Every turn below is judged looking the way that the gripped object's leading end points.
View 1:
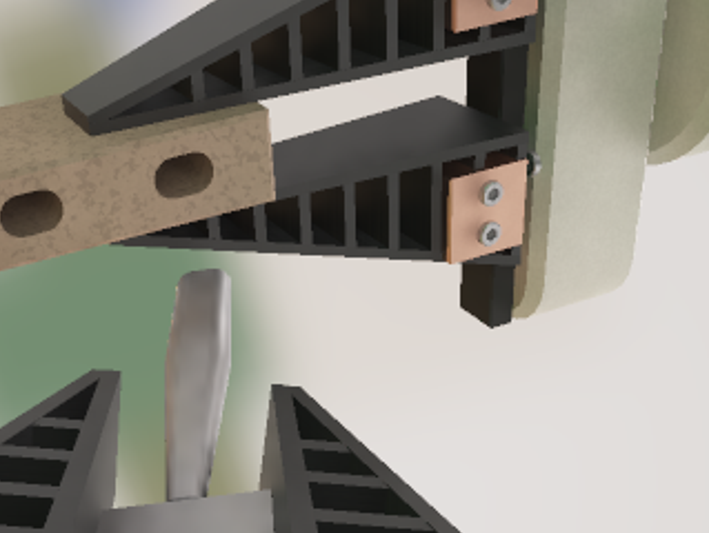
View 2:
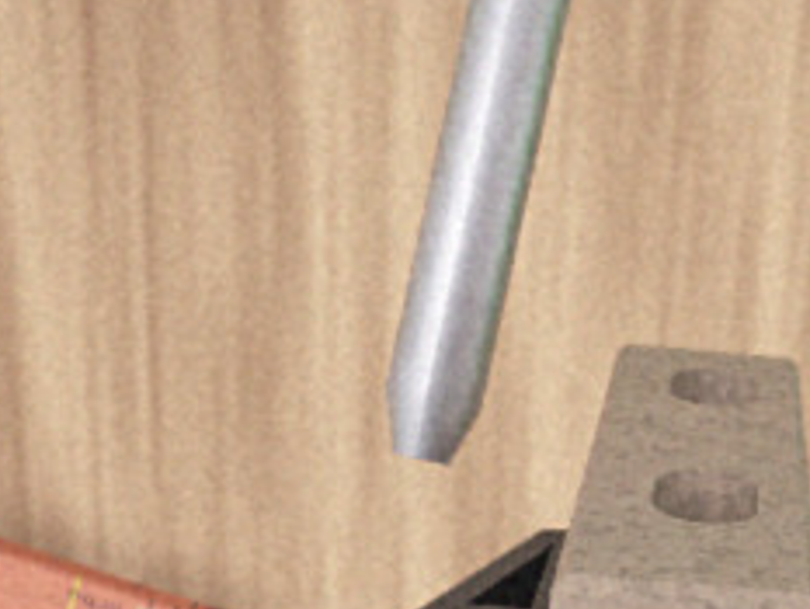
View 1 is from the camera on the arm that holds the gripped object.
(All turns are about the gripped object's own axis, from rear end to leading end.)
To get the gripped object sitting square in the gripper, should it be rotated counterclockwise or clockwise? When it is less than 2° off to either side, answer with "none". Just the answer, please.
clockwise
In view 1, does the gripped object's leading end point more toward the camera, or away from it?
away
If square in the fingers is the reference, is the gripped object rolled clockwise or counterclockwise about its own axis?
counterclockwise
